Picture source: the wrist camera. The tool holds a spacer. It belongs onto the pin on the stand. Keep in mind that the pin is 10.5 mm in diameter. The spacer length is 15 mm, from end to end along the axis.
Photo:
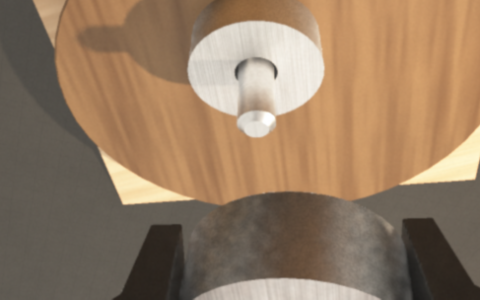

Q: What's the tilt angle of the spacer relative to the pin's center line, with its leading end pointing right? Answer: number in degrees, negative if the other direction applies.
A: 5

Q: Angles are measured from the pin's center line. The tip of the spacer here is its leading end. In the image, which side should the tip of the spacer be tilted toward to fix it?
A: Left

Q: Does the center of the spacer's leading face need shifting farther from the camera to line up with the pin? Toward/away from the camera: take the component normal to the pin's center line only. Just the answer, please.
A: yes

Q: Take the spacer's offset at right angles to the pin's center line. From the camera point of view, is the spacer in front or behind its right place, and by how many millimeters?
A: In front, 18 mm

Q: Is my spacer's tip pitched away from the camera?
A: Yes.

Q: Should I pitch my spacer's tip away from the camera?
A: No.
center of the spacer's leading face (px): (296, 257)
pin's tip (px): (256, 129)
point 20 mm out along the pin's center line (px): (257, 196)
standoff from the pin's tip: 44 mm
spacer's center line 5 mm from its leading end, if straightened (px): (297, 284)
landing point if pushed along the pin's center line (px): (285, 82)
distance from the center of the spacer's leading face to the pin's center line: 19 mm
